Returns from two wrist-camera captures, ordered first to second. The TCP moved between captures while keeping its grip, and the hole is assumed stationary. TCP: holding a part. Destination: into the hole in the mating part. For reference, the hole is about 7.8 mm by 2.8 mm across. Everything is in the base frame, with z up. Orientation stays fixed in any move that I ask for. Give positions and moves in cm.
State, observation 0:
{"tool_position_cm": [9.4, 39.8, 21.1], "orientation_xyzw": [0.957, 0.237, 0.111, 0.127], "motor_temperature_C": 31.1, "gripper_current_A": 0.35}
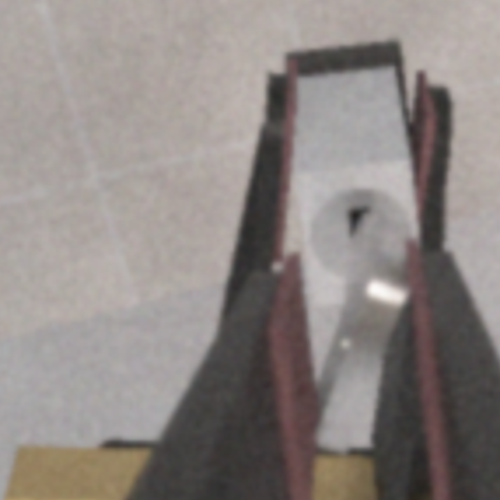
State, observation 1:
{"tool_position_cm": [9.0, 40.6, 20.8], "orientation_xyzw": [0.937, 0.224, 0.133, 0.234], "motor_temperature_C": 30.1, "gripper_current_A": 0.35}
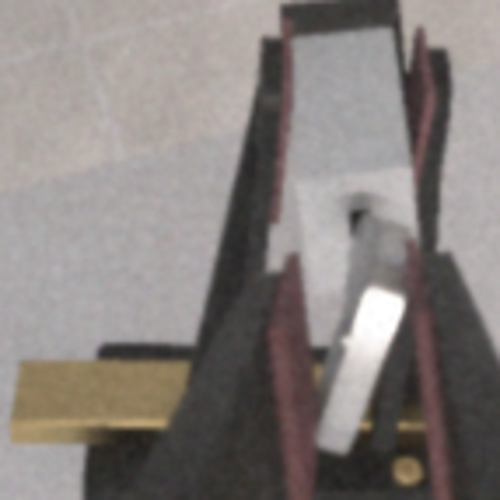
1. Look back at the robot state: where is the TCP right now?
[9.0, 40.6, 20.8]
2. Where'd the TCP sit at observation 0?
[9.4, 39.8, 21.1]
